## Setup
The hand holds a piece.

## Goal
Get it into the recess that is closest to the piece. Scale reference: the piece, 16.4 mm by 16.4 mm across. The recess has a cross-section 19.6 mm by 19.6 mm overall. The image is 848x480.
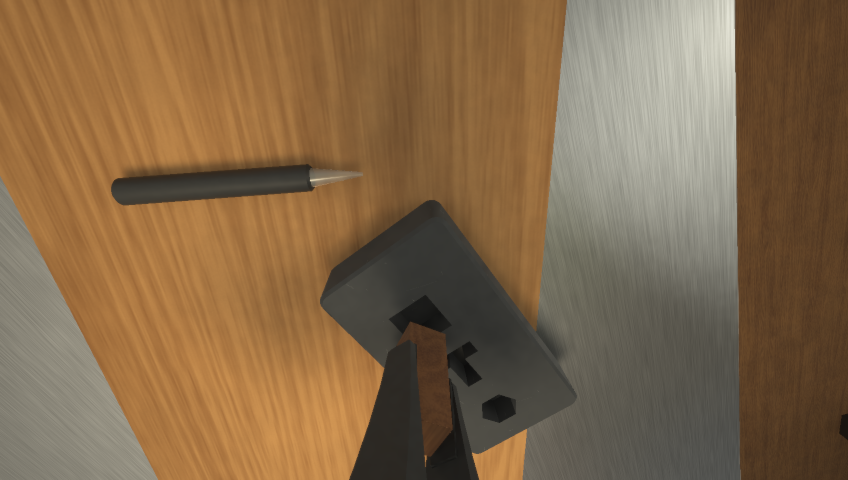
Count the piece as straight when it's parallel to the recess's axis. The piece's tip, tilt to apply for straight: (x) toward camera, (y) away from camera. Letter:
y
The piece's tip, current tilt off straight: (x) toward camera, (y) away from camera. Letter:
x
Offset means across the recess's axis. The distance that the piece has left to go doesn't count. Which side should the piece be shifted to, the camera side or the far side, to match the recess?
The camera side, 8 mm.
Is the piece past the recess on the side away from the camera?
Yes
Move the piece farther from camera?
No
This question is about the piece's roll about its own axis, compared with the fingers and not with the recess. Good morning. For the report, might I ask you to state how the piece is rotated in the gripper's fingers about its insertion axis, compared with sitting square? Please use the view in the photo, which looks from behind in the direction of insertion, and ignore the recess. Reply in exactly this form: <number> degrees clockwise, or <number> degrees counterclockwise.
29 degrees counterclockwise
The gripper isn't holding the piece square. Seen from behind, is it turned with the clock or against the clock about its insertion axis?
It's turned against the clock.
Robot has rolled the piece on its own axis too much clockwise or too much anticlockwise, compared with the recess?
anticlockwise
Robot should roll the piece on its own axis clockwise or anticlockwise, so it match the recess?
clockwise
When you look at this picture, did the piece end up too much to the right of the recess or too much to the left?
left
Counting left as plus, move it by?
-1 mm
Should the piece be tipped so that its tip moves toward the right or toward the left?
Its tip should move toward the left.
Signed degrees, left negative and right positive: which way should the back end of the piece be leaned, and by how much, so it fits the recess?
+3°
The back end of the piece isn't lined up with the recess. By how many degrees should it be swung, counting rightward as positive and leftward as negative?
+3°
